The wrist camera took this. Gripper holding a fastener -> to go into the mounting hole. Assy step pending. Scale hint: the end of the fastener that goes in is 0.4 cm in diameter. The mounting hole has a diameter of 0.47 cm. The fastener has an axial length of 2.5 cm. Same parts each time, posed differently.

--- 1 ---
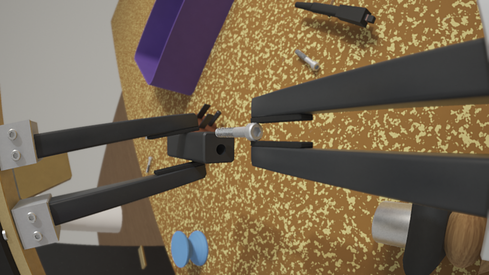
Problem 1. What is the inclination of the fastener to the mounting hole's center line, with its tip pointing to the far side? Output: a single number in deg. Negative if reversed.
-1
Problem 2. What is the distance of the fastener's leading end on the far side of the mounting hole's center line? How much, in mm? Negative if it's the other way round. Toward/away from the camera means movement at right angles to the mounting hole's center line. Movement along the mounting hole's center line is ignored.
-3
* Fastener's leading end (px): (219, 132)
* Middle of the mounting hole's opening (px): (221, 149)
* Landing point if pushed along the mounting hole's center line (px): (215, 132)

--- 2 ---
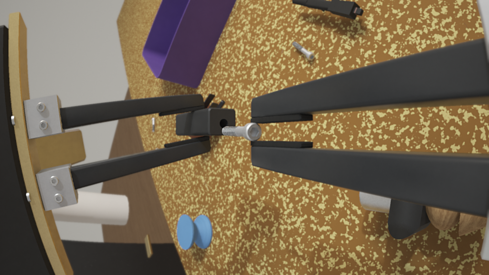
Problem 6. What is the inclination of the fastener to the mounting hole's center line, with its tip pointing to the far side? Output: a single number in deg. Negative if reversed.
8
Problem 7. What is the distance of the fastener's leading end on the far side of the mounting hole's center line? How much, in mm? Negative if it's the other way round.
-9
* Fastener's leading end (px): (226, 131)
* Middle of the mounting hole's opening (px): (223, 123)
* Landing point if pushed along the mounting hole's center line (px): (208, 131)

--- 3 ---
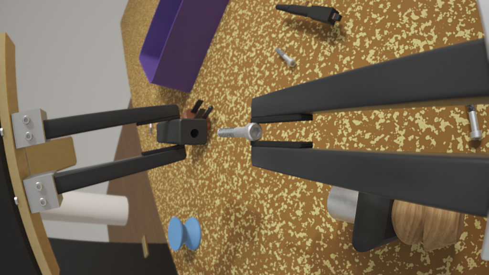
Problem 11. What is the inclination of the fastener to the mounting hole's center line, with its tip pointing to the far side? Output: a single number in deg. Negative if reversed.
0
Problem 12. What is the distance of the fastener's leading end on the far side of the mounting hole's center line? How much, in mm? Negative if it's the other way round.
0
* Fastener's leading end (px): (221, 132)
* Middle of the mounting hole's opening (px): (194, 133)
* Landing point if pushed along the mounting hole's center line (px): (194, 133)

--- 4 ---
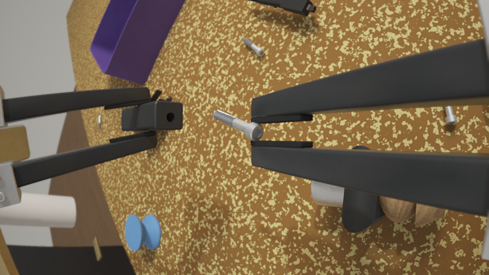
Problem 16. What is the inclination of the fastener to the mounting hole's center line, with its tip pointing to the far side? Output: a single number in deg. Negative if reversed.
6
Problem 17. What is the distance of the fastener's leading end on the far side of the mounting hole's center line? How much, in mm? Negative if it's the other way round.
6
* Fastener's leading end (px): (216, 114)
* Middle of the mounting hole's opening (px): (170, 117)
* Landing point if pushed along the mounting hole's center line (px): (181, 118)

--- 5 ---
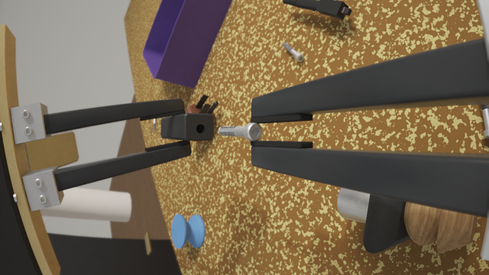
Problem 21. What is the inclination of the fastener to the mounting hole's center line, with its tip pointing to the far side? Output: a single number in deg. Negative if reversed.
1
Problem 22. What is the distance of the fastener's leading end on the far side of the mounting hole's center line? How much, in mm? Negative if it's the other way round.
0
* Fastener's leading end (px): (222, 131)
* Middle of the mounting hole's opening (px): (200, 128)
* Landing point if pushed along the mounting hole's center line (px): (200, 131)

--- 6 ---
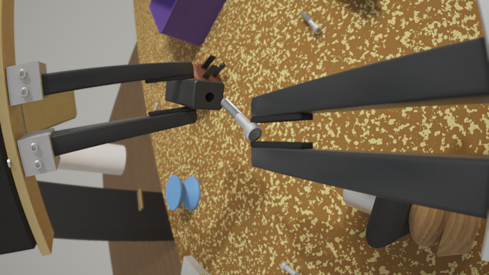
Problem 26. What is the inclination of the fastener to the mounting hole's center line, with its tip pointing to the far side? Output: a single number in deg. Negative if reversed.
-2
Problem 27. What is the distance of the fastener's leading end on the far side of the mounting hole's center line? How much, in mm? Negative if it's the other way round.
-1
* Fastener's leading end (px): (225, 102)
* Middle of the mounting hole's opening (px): (209, 97)
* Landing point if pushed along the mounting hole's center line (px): (207, 99)

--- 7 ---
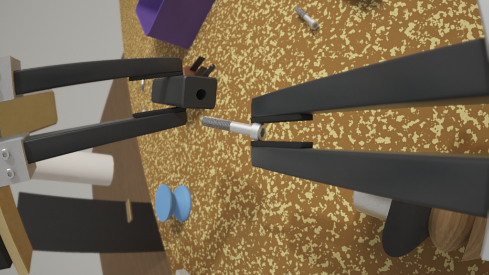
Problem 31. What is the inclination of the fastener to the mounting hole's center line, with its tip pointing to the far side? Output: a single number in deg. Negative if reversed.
-26
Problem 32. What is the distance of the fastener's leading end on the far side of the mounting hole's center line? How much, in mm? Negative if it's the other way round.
-1
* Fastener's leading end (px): (204, 121)
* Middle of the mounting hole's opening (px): (201, 94)
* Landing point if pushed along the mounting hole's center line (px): (195, 119)

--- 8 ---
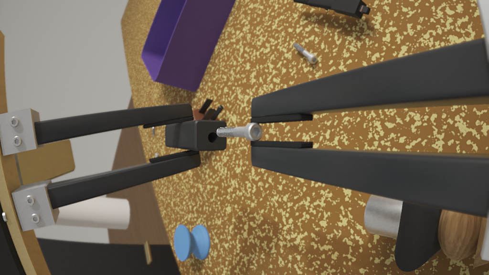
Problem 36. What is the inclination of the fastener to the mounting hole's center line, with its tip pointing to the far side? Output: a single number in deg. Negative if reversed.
-1
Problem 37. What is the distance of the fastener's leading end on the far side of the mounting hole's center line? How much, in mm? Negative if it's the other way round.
0
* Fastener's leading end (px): (220, 132)
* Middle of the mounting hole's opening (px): (212, 137)
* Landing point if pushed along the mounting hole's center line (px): (212, 132)
